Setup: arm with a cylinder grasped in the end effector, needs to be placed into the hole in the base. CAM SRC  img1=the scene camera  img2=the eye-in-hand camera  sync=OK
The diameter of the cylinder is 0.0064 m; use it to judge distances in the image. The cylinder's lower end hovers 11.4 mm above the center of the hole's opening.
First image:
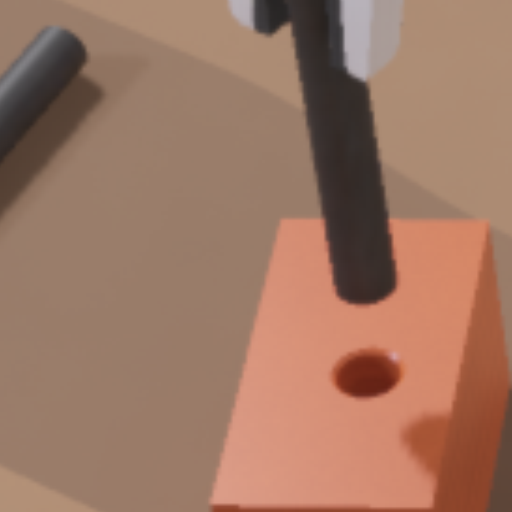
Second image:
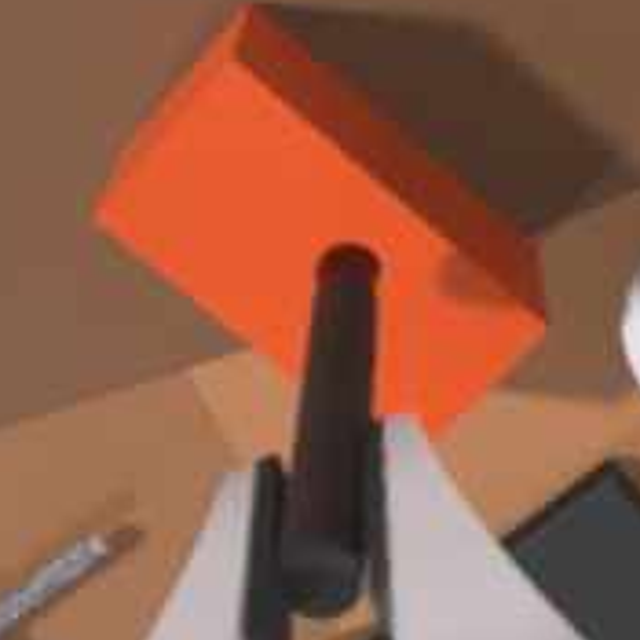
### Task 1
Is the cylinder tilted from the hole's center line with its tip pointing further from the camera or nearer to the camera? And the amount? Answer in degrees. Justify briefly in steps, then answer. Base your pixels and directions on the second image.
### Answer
If it were straight, the cylinder would be seen about 22° from end-on
It's seen about 22° from end-on
Its tail end leans 22 - 22 = 0°
Final answer: 0 deg

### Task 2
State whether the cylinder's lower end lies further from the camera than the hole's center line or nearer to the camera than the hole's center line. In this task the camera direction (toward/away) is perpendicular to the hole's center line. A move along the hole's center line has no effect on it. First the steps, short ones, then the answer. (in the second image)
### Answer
The second image: tip at [345, 304], hole at [350, 275]
The first image: tip at [366, 283], hole at [368, 372]
Let g be the gap along the axis, d the offset away from the second image's camera, and s the offset to the right in the second image
s ≈ -0.2 mm
In the second image it looks 2.8 mm out along the axis: 0.36 g + 0.93 d = 2.8
In the first image it looks 8.8 mm out along the axis: 0.73 g - 0.25 d - 0.64 s = 8.8
Solving: g = 11.4 mm, d = -1.4 mm
Final answer: Nearer
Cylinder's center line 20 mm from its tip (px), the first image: [342, 133]
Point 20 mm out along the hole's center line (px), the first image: [344, 226]
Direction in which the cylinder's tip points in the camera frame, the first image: [0.01, 0.76, 0.65]
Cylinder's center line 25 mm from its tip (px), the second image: [335, 413]
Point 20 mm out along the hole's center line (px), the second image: [343, 352]
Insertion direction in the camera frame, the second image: [0.04, -0.44, 0.90]
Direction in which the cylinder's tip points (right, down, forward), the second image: [0.04, -0.44, 0.90]
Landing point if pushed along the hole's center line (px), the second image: [349, 262]
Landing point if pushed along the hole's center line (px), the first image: [379, 366]

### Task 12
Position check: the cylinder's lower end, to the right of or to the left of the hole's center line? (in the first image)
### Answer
Right

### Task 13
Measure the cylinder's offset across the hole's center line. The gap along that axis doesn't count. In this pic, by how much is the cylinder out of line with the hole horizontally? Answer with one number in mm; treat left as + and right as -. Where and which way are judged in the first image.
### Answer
-1.2 mm
